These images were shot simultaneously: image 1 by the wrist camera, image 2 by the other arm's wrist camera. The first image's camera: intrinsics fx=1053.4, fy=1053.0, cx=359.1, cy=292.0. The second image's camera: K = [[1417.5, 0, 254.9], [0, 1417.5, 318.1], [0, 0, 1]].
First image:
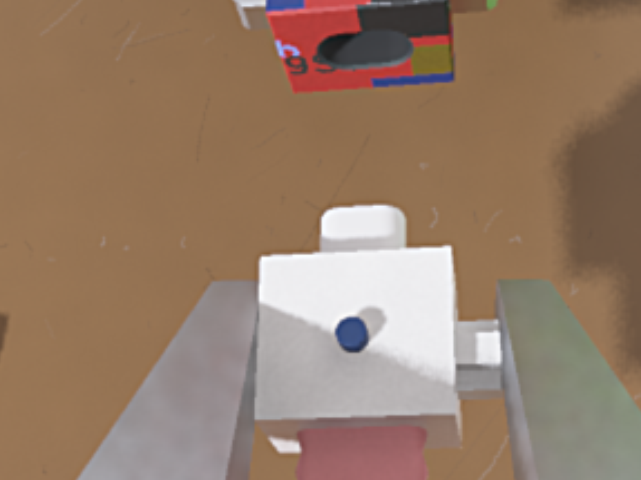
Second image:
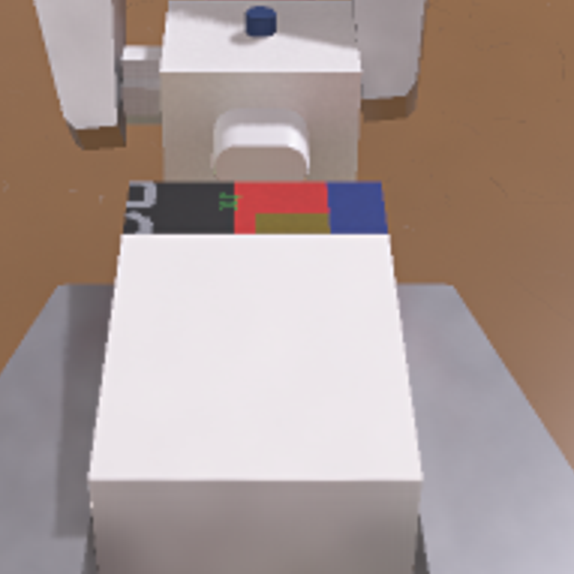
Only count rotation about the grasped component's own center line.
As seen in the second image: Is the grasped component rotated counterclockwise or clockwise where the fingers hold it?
Clockwise
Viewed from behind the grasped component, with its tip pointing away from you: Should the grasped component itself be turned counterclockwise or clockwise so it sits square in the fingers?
Clockwise
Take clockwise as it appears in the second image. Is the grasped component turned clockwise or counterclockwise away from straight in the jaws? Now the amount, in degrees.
7° clockwise
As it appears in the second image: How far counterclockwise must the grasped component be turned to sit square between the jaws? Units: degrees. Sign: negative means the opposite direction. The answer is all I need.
+7
